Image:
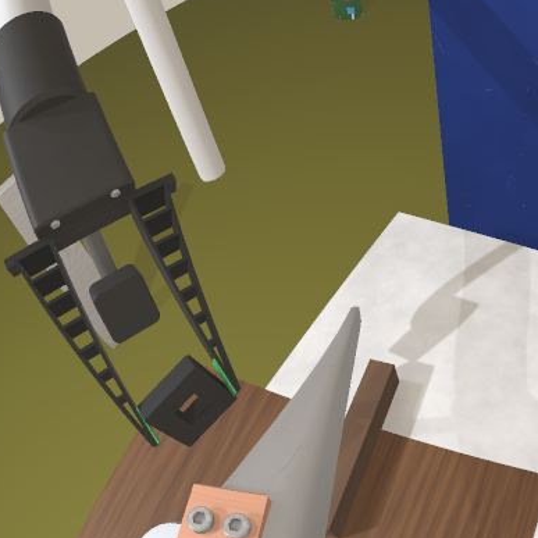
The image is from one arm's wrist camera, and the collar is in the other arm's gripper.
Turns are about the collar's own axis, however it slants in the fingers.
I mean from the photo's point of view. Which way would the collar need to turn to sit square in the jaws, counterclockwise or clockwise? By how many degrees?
Clockwise, 18 degrees
